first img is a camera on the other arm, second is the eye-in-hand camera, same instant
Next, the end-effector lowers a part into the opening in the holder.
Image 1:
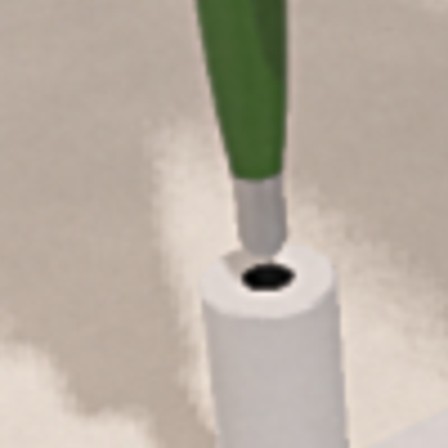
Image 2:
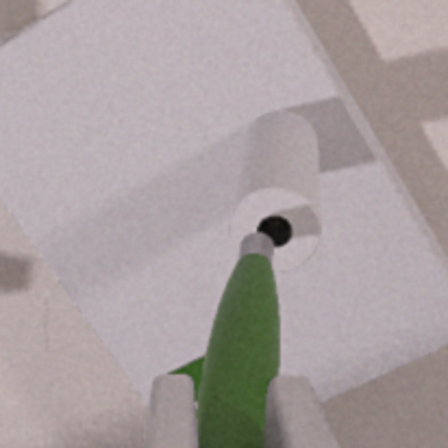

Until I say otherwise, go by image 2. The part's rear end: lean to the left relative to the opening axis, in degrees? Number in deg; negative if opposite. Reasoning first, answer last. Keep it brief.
Tip at [257, 243]
50 mm back along its center line: [234, 420]
If it were straight, that would be at [239, 420]
The difference has a component of 4.7 px to the left
At about 8.82 px/mm, that's 4.7 / 8.82 = 0.5 mm
Its rear end leans asin(0.5 / 50) = 1° that way, so its tip points to the right
Answer: 1

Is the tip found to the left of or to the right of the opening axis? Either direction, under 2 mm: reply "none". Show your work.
Tip at [257, 243], opening at [274, 231]
Gap along the axis ≈ 5.2 mm
Pushed straight in, it lands at [258, 230]
Its miss has a component of 15.9 px to the left
Scale that way ≈ 6.14 px/mm
Offset = 15.9 / 6.14 = 2.6 mm
Answer: Left

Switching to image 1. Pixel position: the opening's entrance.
[267, 277]

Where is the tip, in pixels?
[264, 249]

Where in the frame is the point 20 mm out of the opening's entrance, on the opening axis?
[252, 113]

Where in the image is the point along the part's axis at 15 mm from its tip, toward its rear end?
[252, 124]

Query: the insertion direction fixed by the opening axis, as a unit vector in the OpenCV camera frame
[0.03, 0.84, 0.55]

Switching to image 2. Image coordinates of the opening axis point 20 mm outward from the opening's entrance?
[271, 285]

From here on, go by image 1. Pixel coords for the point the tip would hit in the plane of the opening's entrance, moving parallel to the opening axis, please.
[268, 290]
